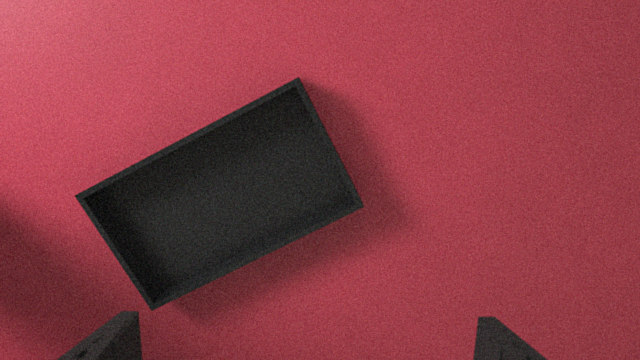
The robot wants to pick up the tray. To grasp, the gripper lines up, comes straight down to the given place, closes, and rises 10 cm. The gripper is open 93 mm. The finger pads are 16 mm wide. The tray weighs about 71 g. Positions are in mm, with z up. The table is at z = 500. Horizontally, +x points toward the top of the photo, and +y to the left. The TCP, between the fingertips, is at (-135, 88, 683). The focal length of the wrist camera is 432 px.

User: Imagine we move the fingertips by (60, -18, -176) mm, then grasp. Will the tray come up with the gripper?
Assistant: No.

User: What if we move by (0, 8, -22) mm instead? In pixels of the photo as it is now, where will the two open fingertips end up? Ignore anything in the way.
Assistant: (141, 297) and (425, 302)

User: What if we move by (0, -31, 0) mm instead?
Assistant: (254, 336) and (585, 340)

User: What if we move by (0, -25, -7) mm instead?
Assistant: (235, 322) and (549, 327)

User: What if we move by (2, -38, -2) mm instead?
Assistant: (280, 327) and (607, 332)

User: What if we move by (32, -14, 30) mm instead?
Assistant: (138, 277) and (612, 285)

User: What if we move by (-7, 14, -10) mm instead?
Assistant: (108, 339) and (415, 343)
